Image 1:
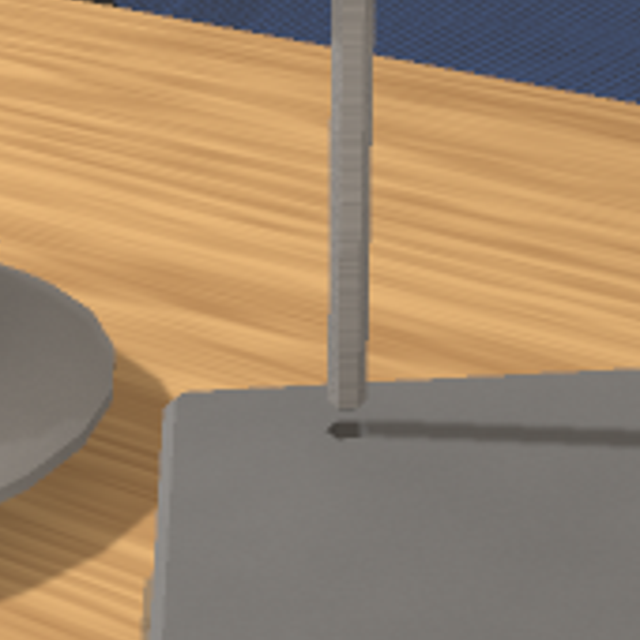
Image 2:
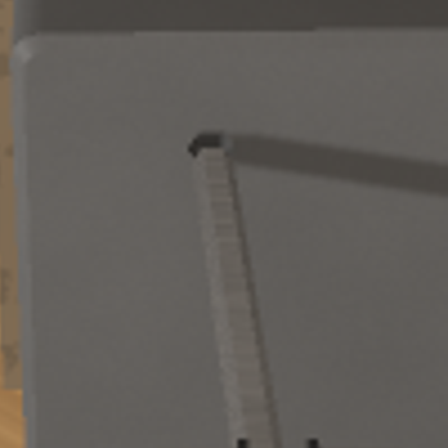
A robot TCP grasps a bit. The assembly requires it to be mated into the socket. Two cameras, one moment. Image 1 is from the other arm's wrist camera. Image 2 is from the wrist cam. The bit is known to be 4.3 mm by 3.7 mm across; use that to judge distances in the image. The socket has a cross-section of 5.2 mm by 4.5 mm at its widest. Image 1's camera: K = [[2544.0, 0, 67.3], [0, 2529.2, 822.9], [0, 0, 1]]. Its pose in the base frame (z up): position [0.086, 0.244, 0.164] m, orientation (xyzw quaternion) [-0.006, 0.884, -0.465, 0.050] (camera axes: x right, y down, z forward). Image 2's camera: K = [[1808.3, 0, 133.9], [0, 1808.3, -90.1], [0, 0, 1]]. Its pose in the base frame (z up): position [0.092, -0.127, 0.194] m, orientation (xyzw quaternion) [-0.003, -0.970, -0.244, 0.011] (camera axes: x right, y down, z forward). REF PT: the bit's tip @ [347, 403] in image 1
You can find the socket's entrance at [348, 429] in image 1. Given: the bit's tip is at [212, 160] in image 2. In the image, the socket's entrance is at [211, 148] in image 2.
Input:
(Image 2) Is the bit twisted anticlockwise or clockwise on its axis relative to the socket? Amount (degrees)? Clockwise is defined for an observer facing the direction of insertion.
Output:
Hard to tell from this view: somewhere between 12.0° clockwise and 20.0° anticlockwise. A closer look or another angle would help.

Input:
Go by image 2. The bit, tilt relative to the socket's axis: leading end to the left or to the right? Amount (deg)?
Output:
left, 1.9°

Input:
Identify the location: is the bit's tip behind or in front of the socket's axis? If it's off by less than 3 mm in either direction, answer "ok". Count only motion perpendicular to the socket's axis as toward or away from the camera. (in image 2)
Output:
ok
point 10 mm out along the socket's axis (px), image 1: [347, 346]
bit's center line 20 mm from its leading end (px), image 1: [349, 231]
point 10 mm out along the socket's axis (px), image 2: [217, 207]
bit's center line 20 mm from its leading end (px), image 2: [232, 288]
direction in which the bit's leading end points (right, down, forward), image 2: [-0.06, -0.48, 0.87]
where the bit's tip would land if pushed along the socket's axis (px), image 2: [210, 144]
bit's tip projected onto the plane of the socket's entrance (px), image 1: [347, 427]

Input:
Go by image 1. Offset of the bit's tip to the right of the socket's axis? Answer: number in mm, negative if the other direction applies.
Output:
0
